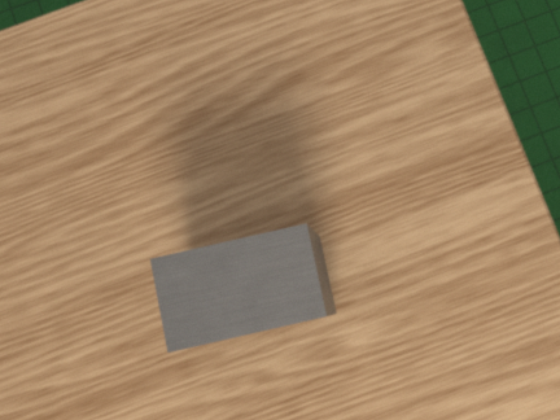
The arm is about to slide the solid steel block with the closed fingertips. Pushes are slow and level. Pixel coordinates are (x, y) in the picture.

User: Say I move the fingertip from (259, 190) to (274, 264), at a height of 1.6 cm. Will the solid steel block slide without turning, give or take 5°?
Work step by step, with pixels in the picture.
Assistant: In the picture, it goes mostly down.
The center of mass is at (251, 288). Projected to the push's height, it's at (258, 289).
The push's line passes right of the center of mass.
Pushing down, right of the center of mass, turns it clockwise.
Answer: No.
